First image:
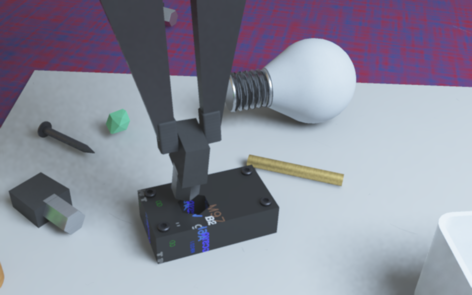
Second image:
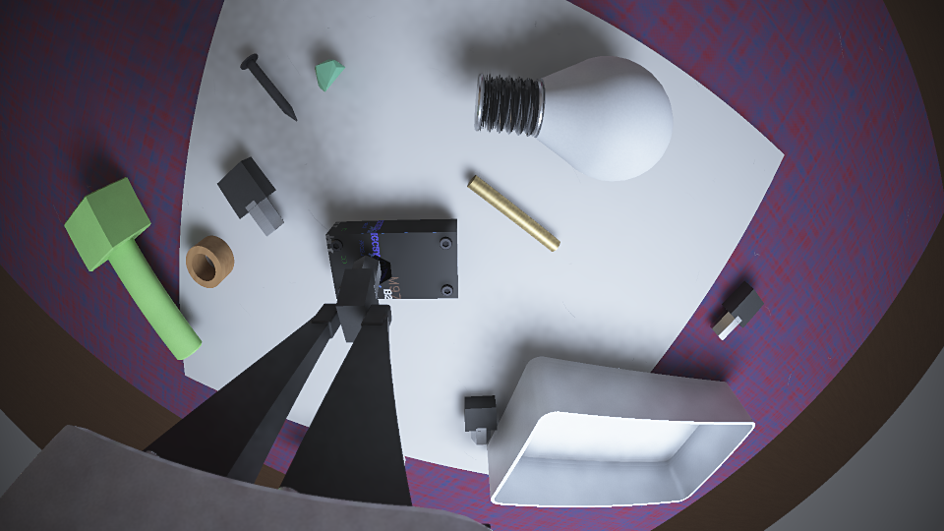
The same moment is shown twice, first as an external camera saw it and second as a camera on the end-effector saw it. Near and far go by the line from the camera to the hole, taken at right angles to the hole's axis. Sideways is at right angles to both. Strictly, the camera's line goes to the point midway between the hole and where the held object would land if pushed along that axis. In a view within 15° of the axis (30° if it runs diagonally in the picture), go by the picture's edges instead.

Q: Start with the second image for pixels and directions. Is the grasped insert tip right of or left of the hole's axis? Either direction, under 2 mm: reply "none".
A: left

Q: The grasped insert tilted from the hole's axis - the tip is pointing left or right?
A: left

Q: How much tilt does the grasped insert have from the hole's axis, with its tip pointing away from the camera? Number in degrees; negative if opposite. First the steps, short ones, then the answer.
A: If it were straight, the grasped insert would be seen about 30° from end-on
It's seen about 37° from end-on
Its tail end leans 37 - 30 = 7° farther from the camera, so its tip points closer to the camera
Final answer: -7

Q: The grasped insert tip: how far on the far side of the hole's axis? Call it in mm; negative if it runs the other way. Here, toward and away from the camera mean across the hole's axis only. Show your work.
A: The second image: tip at (367, 266), hole at (377, 270)
The first image: tip at (185, 191), hole at (193, 204)
Let g be the gap along the axis, d the offset away from the second image's camera, and s the offset to the right in the second image
s ≈ -4.9 mm
In the second image it looks 0.2 mm out along the axis: 0.49 g + 0.87 d + 0.02 s = 0.2
In the first image it looks 6.5 mm out along the axis: 0.73 g - 0.67 d - 0.12 s = 6.5
Solving: g = 5.5 mm, d = -2.8 mm
Final answer: -2.8

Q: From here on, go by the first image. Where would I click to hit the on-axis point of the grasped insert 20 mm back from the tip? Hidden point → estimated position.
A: (187, 165)

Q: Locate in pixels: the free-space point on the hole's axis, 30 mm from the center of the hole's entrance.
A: (193, 158)

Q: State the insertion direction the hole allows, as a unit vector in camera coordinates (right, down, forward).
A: [-0.03, 0.79, 0.61]

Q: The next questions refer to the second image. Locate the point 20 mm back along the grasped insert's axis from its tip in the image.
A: (361, 292)

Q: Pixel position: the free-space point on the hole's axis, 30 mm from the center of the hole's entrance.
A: (364, 300)

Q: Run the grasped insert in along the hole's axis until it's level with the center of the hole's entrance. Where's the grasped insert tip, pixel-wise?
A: (370, 261)

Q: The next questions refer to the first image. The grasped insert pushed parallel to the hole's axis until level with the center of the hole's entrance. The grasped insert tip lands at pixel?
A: (185, 199)
